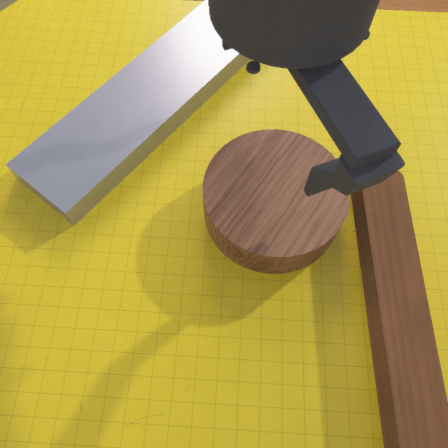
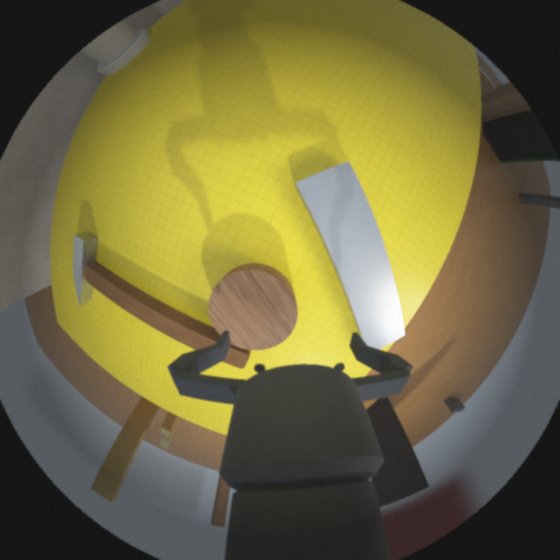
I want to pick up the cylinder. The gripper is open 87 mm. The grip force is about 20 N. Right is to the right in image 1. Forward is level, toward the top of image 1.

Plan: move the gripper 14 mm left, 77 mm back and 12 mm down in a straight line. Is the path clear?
Yes.
